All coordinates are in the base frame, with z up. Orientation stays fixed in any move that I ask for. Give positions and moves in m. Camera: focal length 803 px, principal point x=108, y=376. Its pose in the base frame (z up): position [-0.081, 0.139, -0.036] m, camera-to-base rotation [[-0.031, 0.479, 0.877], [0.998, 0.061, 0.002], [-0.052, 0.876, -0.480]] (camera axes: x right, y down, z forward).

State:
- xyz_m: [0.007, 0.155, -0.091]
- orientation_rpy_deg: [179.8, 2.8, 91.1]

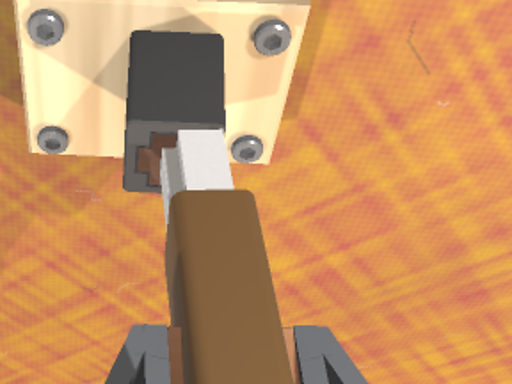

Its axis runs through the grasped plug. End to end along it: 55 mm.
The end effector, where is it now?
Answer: [0.007, 0.155, -0.091]
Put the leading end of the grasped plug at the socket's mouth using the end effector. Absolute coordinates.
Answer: [0.017, 0.152, -0.100]
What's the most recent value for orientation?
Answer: [179.8, 2.8, 91.1]
